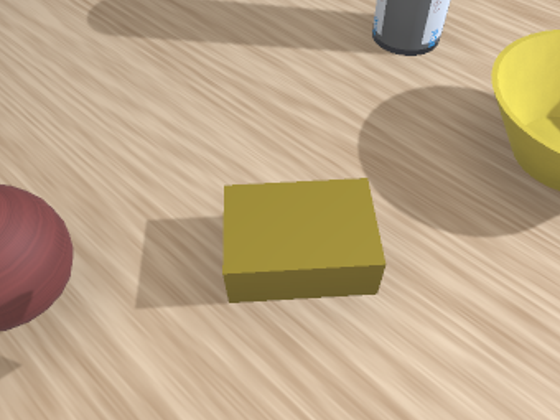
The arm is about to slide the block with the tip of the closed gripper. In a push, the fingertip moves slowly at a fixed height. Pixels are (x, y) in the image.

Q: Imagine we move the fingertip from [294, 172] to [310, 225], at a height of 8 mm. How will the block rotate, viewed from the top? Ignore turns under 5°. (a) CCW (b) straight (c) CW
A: c

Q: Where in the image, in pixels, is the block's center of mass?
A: [299, 239]

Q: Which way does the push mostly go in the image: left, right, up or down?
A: down
